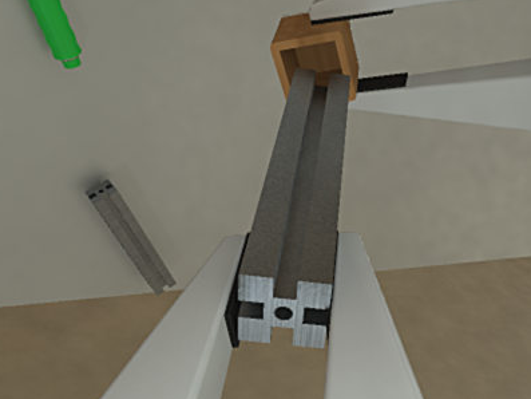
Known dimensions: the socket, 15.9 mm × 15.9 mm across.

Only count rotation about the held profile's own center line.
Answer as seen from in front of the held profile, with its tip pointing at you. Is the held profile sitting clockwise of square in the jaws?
no

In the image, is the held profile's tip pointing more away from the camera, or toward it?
away
